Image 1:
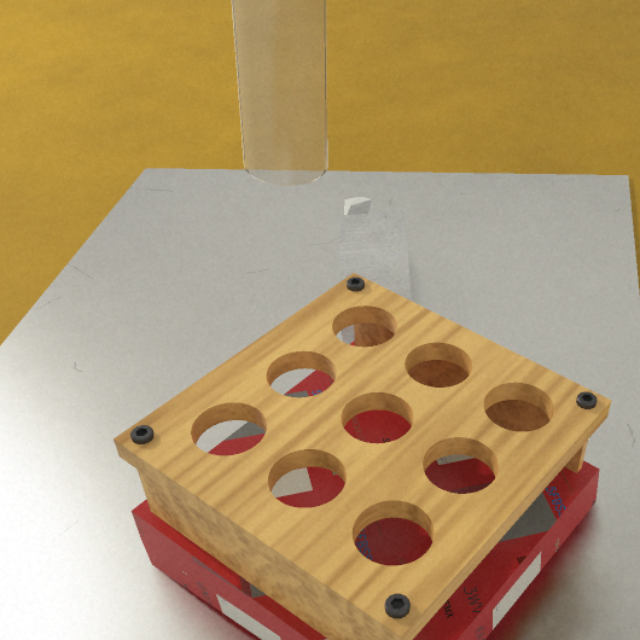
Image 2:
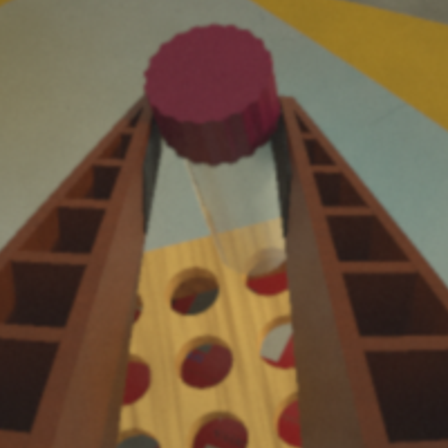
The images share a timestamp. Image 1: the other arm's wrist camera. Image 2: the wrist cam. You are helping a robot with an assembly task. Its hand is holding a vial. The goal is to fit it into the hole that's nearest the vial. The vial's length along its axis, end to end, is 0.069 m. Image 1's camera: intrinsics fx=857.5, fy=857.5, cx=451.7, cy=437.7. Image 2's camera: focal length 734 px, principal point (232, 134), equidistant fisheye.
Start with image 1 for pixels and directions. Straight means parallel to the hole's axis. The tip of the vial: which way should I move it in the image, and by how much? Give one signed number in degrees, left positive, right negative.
-3.0°
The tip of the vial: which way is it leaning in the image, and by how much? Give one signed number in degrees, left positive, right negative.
3.0°
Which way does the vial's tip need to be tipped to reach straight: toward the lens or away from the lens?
Away from the lens, by 4.8°.
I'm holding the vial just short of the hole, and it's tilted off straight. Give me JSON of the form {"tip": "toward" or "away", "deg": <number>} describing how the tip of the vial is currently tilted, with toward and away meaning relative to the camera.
{"tip": "toward", "deg": 4.8}
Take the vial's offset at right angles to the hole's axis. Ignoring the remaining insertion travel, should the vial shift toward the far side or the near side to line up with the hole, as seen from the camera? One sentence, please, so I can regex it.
It should shift toward the near side.
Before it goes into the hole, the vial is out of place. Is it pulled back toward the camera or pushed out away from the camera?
Pushed out
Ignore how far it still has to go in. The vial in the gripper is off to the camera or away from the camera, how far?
Away from the camera, 1 mm.
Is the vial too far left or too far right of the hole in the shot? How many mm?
Right, 1 mm
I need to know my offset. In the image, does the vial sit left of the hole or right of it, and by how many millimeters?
Right of it, 1 mm
